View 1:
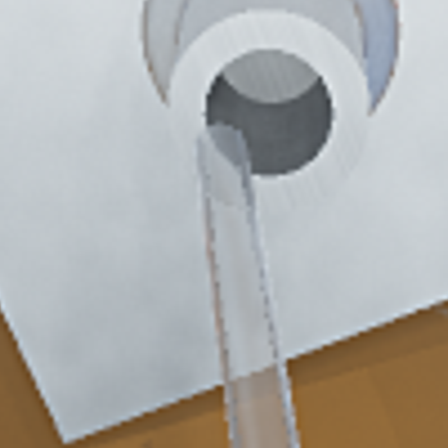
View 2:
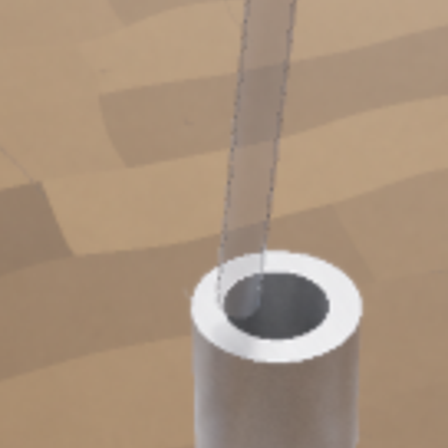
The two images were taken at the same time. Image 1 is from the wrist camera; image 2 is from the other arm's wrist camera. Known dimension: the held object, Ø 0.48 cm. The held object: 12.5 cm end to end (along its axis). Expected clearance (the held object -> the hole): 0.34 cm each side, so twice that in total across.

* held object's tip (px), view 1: [220, 149]
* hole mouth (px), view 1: [269, 113]
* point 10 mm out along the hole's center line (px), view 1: [268, 139]
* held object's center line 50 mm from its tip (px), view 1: [258, 402]
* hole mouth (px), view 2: [276, 305]
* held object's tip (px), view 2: [237, 300]
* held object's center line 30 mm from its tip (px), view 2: [261, 88]
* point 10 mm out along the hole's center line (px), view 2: [276, 232]
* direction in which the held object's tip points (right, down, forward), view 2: [-0.07, 0.74, 0.67]
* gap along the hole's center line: 3.0 mm
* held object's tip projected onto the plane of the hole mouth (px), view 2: [237, 322]
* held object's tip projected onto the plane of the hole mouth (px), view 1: [221, 141]

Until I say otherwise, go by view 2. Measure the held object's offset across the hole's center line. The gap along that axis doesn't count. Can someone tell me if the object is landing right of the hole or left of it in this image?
It's landing left of it.

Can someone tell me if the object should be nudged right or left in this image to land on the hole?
It should be nudged right.

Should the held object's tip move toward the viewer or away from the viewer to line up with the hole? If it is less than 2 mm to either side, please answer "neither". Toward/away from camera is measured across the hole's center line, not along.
away

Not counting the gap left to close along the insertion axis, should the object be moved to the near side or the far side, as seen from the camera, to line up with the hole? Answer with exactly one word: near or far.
far

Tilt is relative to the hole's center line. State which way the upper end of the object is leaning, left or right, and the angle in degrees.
Right, 5 degrees

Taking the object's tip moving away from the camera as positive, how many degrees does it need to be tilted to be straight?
-7°

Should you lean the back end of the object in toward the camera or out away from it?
away

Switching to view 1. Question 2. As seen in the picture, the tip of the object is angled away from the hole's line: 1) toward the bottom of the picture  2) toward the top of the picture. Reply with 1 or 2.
2

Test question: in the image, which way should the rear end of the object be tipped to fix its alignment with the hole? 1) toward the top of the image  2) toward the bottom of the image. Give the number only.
1
